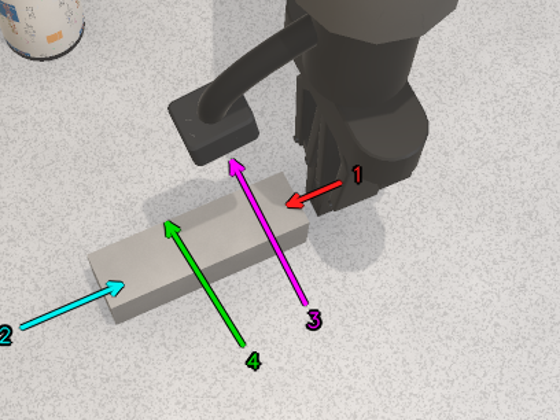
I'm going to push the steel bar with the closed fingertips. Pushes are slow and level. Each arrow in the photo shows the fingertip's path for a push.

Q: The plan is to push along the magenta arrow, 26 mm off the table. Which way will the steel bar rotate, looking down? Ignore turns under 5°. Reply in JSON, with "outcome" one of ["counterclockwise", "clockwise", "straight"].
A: {"outcome": "counterclockwise"}
